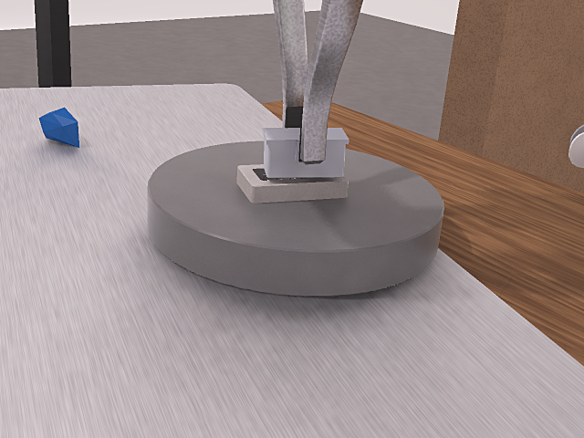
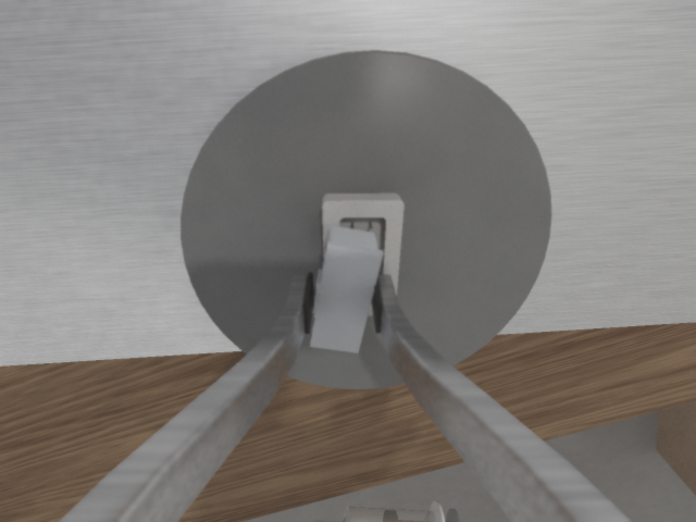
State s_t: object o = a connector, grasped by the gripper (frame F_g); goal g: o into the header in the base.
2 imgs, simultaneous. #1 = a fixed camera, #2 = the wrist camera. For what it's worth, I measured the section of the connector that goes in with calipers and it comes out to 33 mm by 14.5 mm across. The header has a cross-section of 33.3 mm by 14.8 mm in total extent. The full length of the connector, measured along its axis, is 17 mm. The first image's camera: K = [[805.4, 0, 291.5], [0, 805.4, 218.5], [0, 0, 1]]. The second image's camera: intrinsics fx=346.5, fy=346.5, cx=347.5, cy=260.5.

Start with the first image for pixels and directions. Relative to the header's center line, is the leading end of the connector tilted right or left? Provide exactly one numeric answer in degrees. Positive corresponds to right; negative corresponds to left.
1
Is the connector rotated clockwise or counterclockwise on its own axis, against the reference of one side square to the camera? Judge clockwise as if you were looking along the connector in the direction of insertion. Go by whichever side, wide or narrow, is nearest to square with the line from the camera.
counterclockwise
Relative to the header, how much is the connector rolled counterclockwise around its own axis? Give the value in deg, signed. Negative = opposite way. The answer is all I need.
-10
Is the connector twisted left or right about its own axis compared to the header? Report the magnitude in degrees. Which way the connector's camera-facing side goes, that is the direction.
left, 10 degrees
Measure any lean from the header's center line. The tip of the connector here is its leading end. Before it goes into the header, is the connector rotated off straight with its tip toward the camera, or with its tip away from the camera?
It's rotated with its tip away from the camera.
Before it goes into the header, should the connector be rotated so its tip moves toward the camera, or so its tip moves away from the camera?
It should be rotated so its tip moves toward the camera.
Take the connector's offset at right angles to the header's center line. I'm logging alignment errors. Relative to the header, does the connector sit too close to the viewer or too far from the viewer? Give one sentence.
It sits too close to the viewer.
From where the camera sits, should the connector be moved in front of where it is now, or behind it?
behind
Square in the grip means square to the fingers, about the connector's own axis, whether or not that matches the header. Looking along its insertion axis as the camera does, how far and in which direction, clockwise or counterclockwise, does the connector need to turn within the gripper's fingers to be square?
It needs to turn 10° counterclockwise in the fingers.
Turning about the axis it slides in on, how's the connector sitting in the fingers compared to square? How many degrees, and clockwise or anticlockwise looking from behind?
10 degrees clockwise
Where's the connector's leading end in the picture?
(303, 171)
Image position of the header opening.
(292, 172)
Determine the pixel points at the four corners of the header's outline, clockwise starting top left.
(251, 168), (322, 165), (334, 177), (261, 180)
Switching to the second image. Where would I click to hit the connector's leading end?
(343, 274)
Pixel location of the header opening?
(361, 264)
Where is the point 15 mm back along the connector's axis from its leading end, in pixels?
(344, 299)
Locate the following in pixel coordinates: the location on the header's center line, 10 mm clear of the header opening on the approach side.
(364, 279)
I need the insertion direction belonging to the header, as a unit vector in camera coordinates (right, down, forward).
[-0.04, -0.47, 0.88]
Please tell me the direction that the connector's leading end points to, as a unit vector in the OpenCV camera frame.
[-0.02, -0.44, 0.90]
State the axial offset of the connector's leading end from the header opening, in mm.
3 mm
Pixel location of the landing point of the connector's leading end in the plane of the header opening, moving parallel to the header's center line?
(343, 270)
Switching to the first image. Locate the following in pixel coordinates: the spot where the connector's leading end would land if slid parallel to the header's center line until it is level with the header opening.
(302, 177)
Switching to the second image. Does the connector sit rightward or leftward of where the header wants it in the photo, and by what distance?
Leftward, 6 mm
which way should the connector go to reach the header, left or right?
right
